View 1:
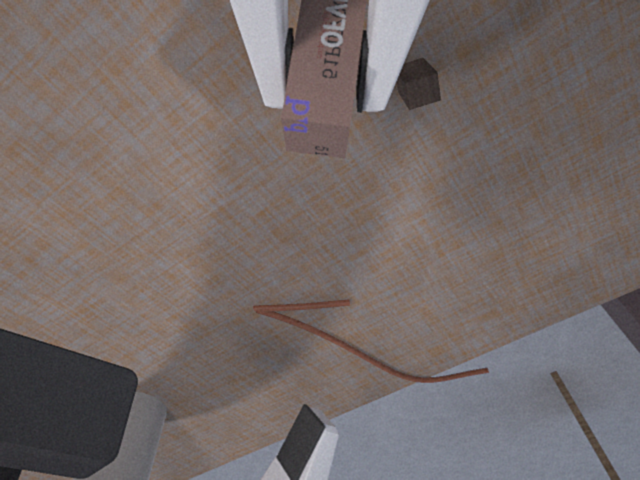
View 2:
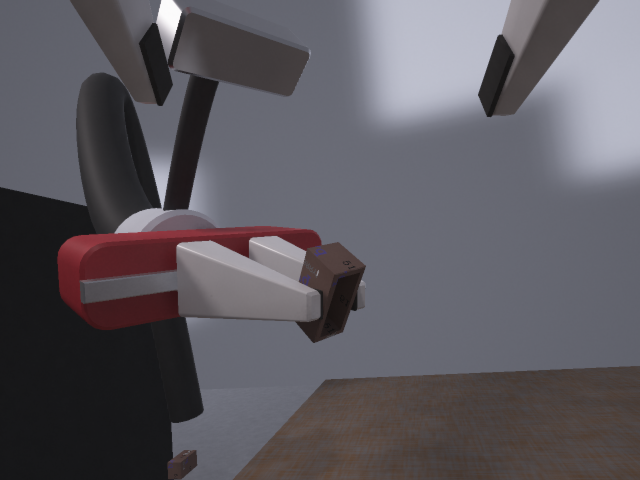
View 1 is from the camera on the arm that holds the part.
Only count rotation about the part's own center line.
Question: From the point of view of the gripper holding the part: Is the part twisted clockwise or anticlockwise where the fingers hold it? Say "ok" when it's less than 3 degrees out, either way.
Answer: Clockwise
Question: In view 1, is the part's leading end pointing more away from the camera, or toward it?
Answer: Away
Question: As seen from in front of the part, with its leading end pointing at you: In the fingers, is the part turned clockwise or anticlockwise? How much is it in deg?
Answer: Anticlockwise, 6 degrees
